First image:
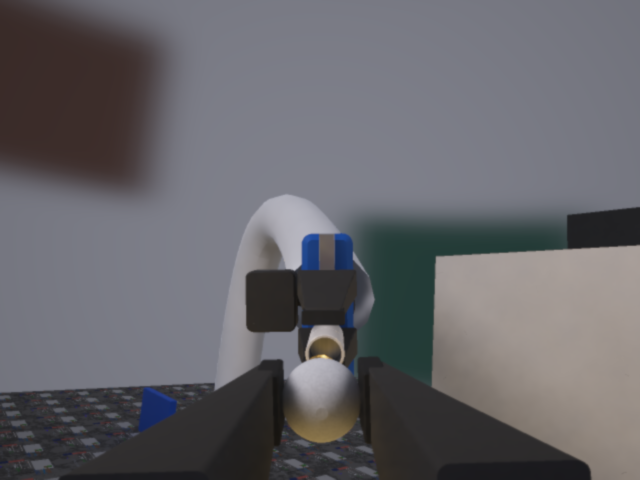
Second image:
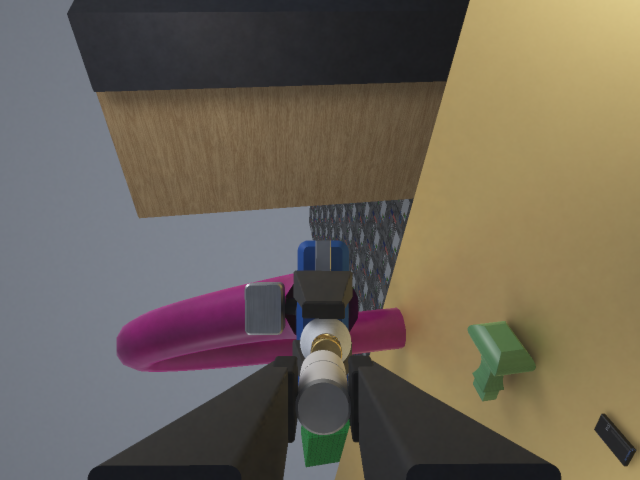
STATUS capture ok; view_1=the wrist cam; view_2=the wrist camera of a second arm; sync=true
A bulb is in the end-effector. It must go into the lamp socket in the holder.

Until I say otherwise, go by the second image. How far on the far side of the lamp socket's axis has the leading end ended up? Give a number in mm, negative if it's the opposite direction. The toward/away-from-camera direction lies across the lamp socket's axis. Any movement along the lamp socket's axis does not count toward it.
-1

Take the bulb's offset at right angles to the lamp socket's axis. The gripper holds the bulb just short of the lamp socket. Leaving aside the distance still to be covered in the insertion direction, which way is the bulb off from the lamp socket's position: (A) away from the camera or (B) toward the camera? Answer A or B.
B

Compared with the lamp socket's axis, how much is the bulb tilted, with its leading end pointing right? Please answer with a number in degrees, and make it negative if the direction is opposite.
0

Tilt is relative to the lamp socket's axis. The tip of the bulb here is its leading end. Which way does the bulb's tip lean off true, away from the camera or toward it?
Toward

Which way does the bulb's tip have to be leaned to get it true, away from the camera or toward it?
Away
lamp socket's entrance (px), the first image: (324, 354)
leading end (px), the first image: (320, 372)
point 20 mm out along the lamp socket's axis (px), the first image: (323, 366)
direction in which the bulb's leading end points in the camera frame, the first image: [-0.01, 0.01, 1.00]
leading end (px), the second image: (326, 354)
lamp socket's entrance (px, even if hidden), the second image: (323, 372)
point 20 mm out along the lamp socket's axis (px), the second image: (322, 358)
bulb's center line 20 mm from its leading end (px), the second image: (325, 345)
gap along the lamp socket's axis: 22 mm
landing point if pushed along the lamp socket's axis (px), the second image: (327, 369)
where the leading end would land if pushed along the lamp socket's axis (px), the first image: (322, 357)

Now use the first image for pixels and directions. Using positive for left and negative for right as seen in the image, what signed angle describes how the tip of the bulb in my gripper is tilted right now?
2°

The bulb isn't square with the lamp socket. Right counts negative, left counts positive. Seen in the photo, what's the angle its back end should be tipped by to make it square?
2°
